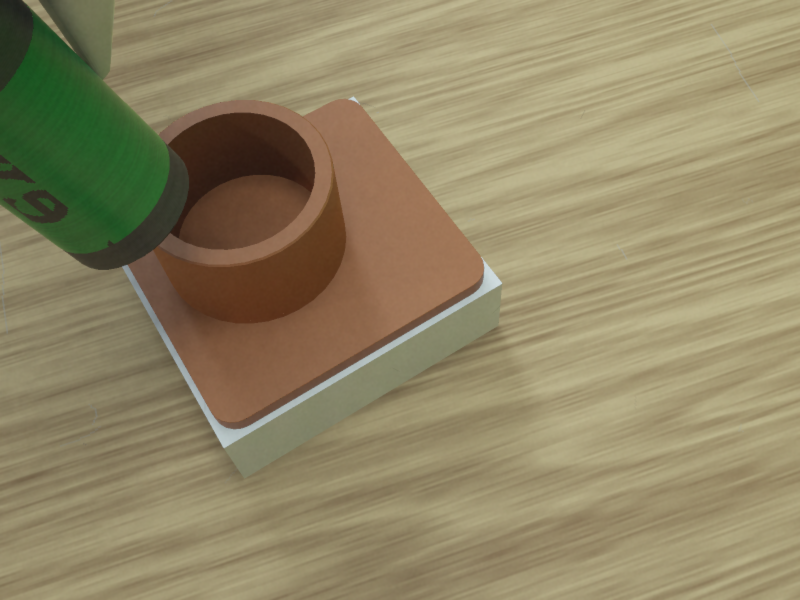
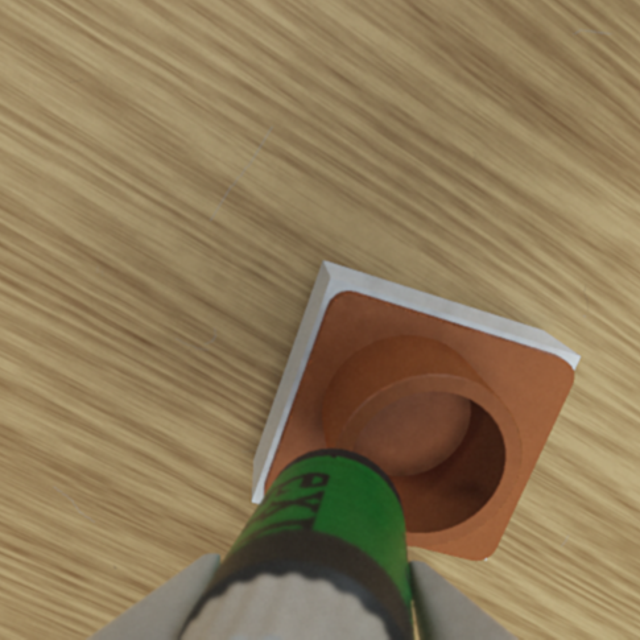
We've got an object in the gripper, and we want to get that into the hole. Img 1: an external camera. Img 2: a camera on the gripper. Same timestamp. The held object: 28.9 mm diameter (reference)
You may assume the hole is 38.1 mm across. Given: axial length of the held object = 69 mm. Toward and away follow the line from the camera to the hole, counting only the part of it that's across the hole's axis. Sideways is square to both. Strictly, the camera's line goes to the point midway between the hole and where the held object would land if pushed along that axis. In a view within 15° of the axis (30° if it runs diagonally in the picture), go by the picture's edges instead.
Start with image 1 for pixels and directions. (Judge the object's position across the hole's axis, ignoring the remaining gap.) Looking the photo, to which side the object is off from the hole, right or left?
Left

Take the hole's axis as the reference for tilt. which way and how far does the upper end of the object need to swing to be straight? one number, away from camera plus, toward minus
-10°

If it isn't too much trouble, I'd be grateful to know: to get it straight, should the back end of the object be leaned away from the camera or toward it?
Toward

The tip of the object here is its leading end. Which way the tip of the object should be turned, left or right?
It should be turned to the left.

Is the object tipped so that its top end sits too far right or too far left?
left

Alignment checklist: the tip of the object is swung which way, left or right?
right

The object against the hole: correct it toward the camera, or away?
away

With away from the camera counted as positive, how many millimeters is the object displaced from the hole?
-11.1 mm

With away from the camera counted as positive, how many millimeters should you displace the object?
11.1 mm
